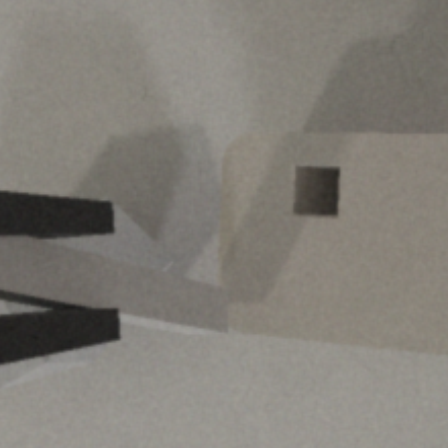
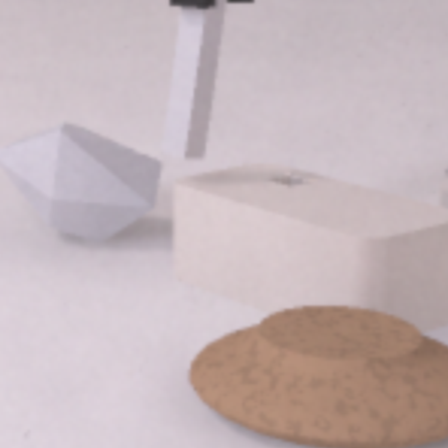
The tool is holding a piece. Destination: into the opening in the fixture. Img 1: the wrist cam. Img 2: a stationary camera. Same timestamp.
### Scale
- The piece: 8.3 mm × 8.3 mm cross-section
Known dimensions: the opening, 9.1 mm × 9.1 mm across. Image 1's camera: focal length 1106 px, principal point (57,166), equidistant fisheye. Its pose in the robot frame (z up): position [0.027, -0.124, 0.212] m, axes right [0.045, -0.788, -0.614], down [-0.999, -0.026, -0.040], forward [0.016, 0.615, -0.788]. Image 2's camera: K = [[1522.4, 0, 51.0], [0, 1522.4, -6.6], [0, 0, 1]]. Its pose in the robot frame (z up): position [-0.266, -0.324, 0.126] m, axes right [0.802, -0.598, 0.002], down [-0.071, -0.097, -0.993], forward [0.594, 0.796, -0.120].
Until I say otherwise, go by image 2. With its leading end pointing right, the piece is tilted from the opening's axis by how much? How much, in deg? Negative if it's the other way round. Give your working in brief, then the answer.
Leading end at (182,156)
30 mm back along its center line: (198,47)
If it were straight, that would be at (183,47)
The difference has a component of 13.8 px right
At about 3.72 px/mm, that's 13.8 / 3.72 = 3.7 mm
Its tail end leans asin(3.7 / 30) = 7° that way, so its leading end points left
Answer: -7
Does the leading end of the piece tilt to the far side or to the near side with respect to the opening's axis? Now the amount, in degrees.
7 deg to the near side
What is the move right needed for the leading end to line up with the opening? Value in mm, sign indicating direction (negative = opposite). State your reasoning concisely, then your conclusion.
Leading end at (182,156), opening at (290,180)
Gap along the axis ≈ 6.5 mm
Pushed straight in, it lands at (182,179)
Its miss has a component of 108.0 px left
Scale that way ≈ 3.71 px/mm
Offset = 108.0 / 3.71 = 29.1 mm
Answer: +29.1
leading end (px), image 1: (209,311)
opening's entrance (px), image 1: (315,190)
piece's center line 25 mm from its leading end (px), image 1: (136,296)
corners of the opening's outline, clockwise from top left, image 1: (294,165), (339,166), (336,216), (292,214)
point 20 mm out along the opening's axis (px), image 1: (266,188)
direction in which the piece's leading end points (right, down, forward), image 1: [0.60, 0.21, 0.77]
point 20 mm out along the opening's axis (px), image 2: (291,107)
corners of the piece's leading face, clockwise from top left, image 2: (161,153), (180,154), (204,159), (184,159)
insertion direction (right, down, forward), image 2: [0.00, 0.99, 0.12]
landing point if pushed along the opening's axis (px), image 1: (226,309)
